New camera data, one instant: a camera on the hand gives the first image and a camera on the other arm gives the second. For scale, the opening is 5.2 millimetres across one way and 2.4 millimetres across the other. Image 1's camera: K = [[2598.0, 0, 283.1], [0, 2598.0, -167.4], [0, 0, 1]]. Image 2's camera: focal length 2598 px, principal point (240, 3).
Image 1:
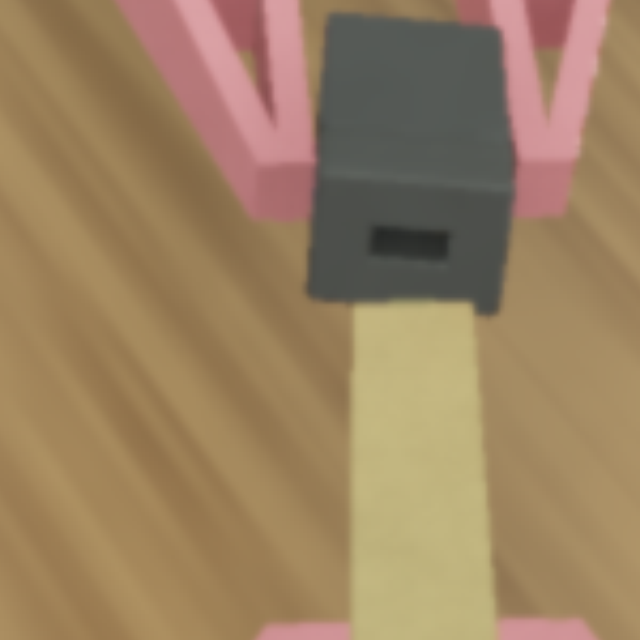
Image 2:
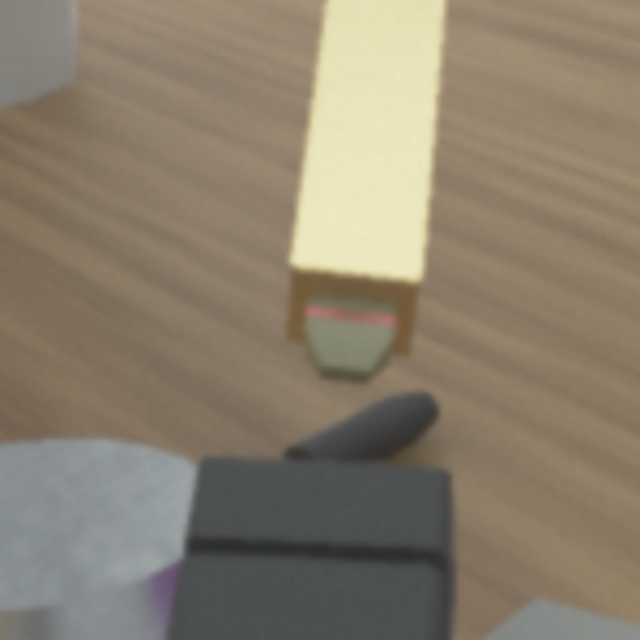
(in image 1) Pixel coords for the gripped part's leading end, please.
(412, 309)
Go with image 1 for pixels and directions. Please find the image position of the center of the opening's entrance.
(409, 246)
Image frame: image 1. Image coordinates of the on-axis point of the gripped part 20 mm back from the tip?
(419, 497)
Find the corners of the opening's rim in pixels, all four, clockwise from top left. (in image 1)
(373, 227), (449, 234), (446, 265), (369, 258)
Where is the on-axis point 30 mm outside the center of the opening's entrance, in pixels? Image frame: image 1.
(410, 537)
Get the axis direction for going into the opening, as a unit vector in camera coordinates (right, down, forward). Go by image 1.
[0.04, -0.40, 0.91]
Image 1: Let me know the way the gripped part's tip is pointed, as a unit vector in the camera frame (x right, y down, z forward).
[0.03, -0.36, 0.93]
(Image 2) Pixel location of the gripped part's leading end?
(344, 375)
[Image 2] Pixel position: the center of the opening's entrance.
(329, 524)
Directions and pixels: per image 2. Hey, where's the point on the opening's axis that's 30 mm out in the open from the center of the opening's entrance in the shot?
(377, 155)
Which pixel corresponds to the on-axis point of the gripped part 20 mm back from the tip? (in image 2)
(371, 130)
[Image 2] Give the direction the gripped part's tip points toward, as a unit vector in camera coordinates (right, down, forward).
[-0.11, 0.64, -0.76]
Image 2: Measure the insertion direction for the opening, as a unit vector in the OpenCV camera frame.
[-0.13, 0.61, -0.79]
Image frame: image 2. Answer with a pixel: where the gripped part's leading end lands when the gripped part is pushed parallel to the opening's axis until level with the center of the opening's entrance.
(327, 505)
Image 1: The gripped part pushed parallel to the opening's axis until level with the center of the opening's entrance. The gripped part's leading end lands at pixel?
(412, 227)
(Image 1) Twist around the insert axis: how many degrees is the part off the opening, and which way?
7°, counterclockwise
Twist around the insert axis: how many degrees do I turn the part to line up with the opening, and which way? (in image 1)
7°, clockwise
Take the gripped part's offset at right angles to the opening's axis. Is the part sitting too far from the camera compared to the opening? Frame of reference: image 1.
No
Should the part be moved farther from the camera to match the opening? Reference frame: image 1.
Yes
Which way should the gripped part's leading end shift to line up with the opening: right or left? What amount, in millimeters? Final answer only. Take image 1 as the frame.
0 mm
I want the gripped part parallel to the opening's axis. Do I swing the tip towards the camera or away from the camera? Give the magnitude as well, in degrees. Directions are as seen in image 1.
3 degrees towards
